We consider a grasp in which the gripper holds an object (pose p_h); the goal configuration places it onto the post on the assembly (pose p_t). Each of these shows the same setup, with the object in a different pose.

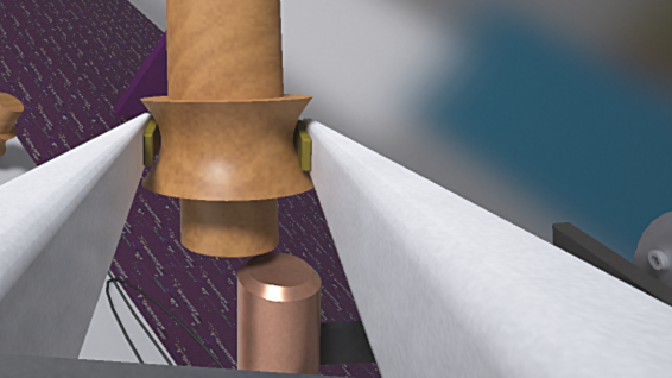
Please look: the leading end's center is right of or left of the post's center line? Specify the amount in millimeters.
11.7 mm left
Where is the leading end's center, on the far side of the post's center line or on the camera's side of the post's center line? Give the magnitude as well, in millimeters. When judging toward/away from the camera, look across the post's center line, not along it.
7.3 mm to the far side
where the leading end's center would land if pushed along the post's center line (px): (229, 250)

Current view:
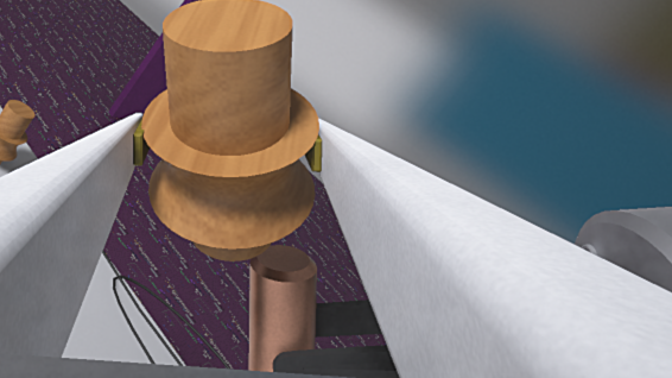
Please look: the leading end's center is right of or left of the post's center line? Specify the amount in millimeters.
14.6 mm left
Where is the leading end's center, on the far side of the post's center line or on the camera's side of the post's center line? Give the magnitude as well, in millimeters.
9.7 mm to the camera's side
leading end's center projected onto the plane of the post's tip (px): (231, 271)

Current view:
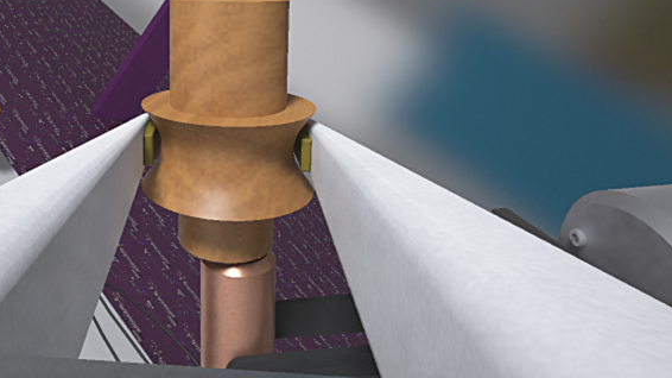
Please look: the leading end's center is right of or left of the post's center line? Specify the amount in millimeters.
3.2 mm left
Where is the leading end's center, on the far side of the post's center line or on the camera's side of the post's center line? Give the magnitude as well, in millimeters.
1.3 mm to the far side
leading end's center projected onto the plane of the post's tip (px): (225, 246)

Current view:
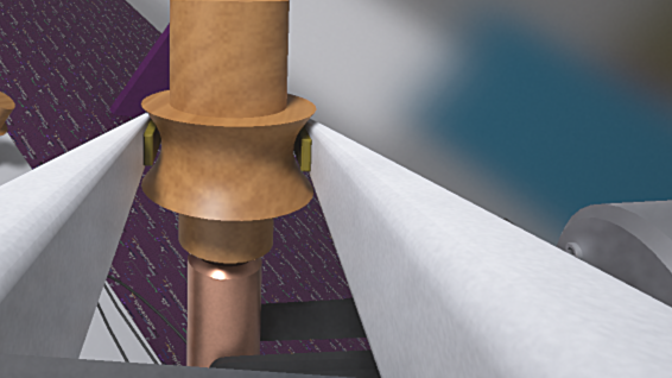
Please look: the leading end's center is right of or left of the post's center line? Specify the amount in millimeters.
0.1 mm right
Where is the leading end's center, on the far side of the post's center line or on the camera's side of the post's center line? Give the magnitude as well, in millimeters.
0.2 mm to the camera's side
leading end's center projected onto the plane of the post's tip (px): (225, 251)

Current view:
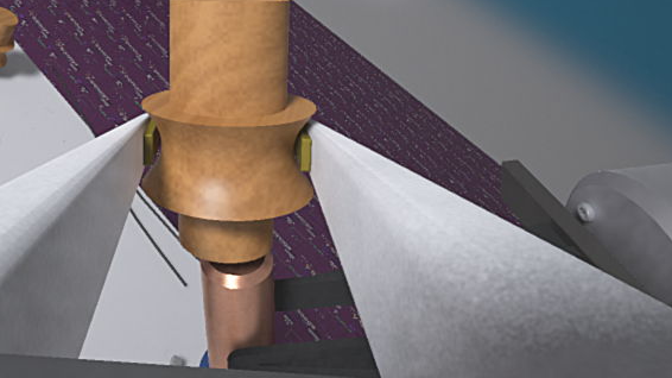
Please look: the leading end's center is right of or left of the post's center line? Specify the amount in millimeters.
2.5 mm left
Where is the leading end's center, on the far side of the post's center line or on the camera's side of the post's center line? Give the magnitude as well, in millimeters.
0.1 mm to the far side
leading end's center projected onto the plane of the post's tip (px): (226, 253)
